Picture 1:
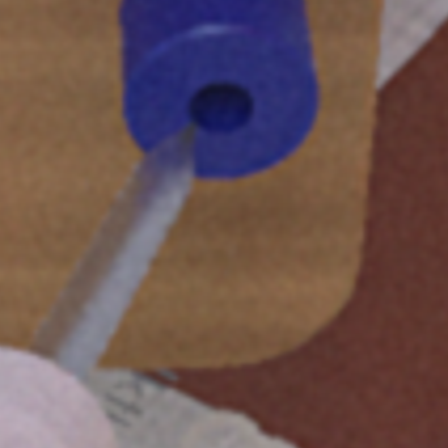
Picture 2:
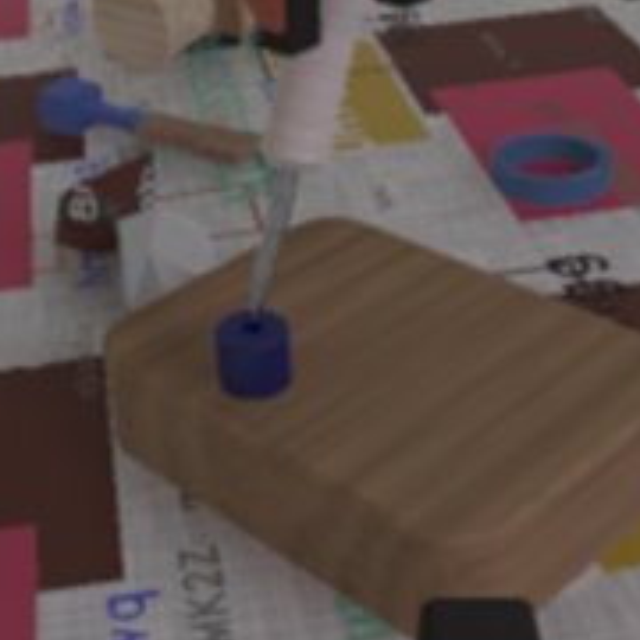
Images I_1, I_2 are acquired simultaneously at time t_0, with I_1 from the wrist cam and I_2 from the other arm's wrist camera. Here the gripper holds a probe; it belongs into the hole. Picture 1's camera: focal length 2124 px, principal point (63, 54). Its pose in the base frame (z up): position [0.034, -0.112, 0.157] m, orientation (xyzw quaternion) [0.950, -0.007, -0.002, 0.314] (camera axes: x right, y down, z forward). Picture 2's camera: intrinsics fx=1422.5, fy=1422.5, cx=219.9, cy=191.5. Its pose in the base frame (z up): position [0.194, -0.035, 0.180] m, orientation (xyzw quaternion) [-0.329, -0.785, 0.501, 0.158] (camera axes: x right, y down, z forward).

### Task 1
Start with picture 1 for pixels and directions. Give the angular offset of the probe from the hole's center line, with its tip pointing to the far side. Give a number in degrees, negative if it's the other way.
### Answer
4

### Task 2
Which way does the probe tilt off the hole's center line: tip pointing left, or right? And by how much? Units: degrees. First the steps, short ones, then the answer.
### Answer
Tip at (192, 125)
30 mm back along its center line: (38, 396)
If it were straight, that would be at (216, 430)
The difference has a component of 174.8 px left
At about 16.21 px/mm, that's 174.8 / 16.21 = 10.8 mm
Its rear end leans asin(10.8 / 30) = 21° that way, so its tip points right
Answer: right, 21 degrees
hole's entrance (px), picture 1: (221, 108)
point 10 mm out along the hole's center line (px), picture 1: (230, 197)
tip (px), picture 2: (253, 319)
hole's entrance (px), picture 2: (251, 327)
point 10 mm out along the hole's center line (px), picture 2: (247, 281)
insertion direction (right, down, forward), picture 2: [0.08, 0.89, 0.45]
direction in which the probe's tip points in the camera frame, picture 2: [-0.21, 0.95, 0.23]
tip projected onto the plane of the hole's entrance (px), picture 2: (254, 320)
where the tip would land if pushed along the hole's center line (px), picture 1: (192, 123)

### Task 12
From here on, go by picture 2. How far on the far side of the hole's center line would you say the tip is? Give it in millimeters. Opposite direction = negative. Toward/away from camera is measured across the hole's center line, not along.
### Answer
2.4

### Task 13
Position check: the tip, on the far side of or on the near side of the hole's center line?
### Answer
far side
